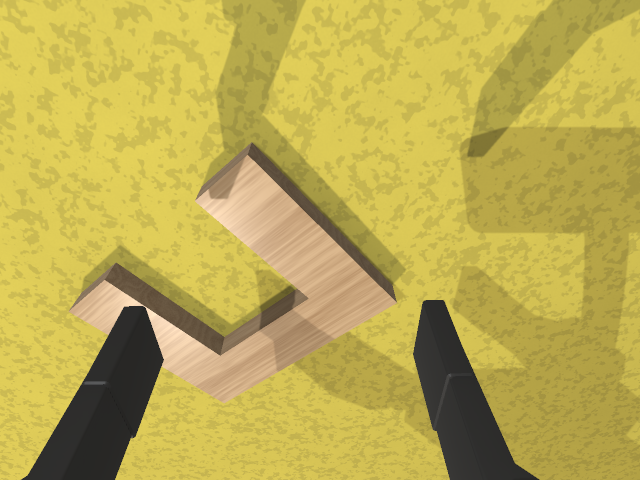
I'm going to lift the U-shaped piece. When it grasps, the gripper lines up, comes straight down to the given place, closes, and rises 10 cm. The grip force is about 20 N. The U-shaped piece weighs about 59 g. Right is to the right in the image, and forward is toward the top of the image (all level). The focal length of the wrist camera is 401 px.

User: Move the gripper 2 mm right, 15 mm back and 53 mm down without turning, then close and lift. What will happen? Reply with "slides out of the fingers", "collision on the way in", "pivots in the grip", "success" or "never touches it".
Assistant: success

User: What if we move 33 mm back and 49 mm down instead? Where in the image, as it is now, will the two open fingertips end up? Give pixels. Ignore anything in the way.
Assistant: (204, 303) and (385, 299)

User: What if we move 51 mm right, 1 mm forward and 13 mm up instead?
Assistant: (310, 363) and (592, 356)

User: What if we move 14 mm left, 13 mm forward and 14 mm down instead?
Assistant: (119, 276) and (373, 272)

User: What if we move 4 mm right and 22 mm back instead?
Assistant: (180, 375) and (419, 370)

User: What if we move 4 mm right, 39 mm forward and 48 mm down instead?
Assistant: (182, 164) and (413, 160)

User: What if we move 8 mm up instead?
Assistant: (148, 352) and (422, 346)
